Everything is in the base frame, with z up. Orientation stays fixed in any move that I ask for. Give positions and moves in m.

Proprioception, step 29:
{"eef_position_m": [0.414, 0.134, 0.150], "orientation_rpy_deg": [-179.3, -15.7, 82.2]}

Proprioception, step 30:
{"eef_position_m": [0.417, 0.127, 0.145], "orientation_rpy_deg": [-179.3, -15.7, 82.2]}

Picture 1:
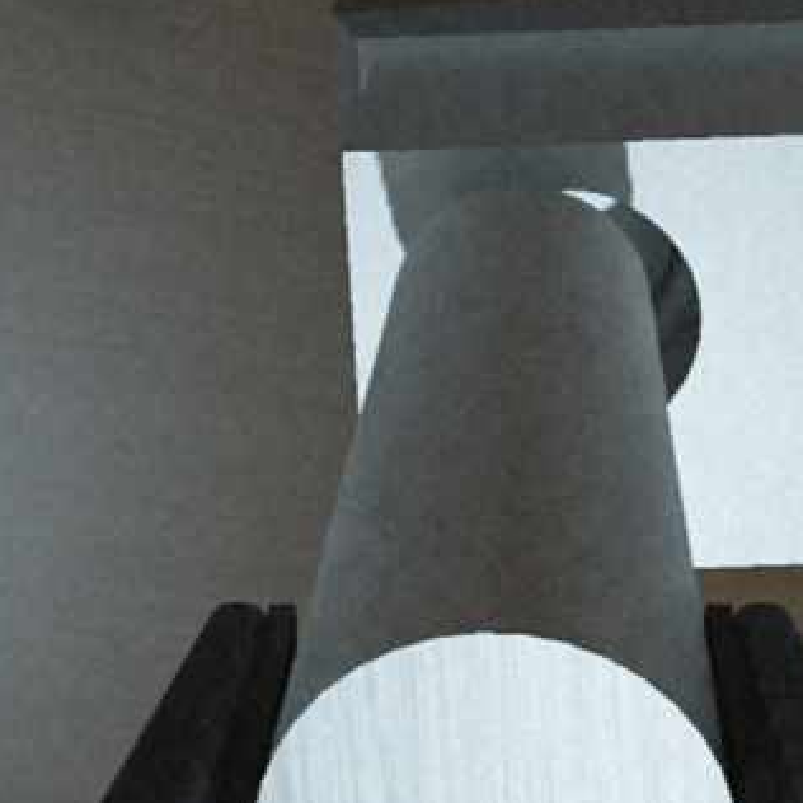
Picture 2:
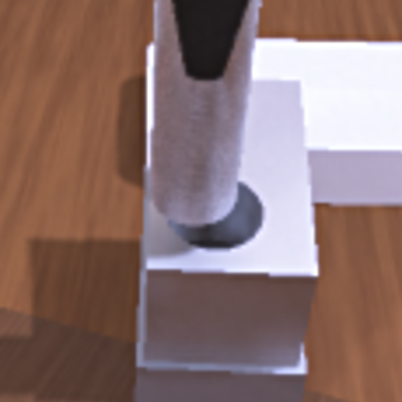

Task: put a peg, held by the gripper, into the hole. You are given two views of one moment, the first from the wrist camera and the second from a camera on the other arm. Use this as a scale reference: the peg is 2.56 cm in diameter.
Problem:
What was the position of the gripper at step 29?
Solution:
[0.414, 0.134, 0.150]

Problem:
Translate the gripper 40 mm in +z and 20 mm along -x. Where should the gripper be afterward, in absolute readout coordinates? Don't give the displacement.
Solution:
[0.397, 0.127, 0.185]

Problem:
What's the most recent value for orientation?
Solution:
[-179.3, -15.7, 82.2]
